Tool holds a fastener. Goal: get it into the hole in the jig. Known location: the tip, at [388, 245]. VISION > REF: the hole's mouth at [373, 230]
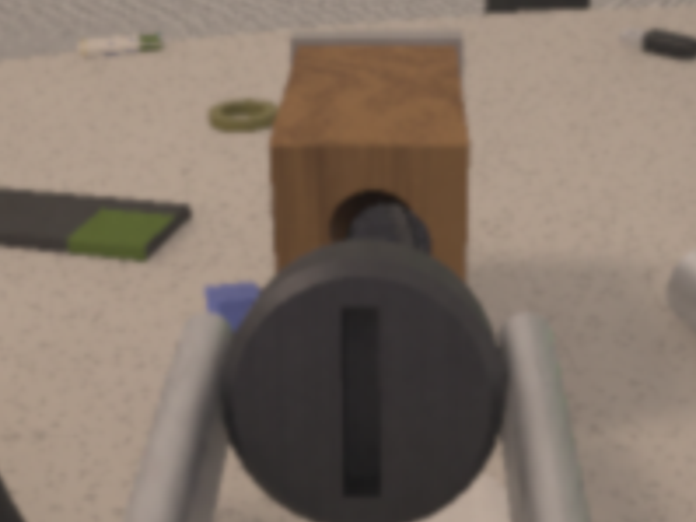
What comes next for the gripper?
Tilt the fastener's back end 15.0 deg farther from the camera, pivoting on its tip. Move the fastener 3 mm left and 1 mm farther from the camera. Then push it straight in.

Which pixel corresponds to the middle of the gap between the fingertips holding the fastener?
[366, 362]

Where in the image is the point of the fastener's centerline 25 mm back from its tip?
[384, 271]

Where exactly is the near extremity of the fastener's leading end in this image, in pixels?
[390, 206]

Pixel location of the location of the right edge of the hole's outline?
[417, 232]

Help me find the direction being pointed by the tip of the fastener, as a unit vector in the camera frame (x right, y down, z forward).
[0.02, -0.25, 0.97]

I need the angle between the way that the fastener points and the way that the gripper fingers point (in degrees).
15.3

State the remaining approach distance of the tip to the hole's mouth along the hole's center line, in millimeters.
8 mm

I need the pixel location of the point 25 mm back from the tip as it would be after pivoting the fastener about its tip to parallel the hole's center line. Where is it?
[386, 308]

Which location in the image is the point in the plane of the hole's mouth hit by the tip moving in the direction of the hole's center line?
[389, 227]
